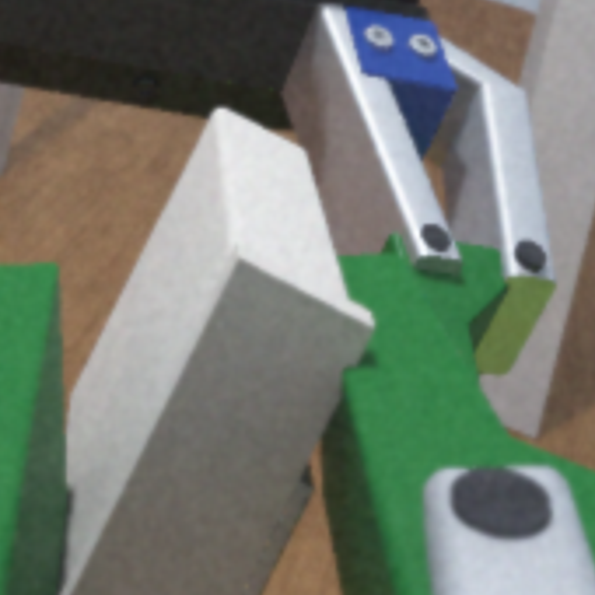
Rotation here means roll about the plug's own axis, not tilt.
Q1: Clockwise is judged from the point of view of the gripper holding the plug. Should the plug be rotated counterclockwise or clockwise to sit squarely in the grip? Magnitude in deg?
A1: 29 degrees counterclockwise
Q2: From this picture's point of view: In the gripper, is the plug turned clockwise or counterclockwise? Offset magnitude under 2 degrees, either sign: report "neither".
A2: Clockwise
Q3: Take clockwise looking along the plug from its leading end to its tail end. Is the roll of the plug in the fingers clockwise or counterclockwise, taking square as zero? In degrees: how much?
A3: 29 degrees counterclockwise
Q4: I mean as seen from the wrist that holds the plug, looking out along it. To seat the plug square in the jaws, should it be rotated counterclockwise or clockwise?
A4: Counterclockwise
